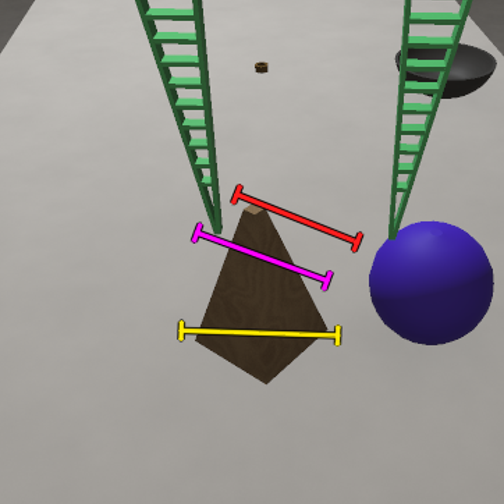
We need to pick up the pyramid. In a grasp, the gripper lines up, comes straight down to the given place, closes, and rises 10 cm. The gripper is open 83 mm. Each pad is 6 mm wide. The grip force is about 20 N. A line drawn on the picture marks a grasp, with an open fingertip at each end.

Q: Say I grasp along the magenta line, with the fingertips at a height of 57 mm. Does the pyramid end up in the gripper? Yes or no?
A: Yes
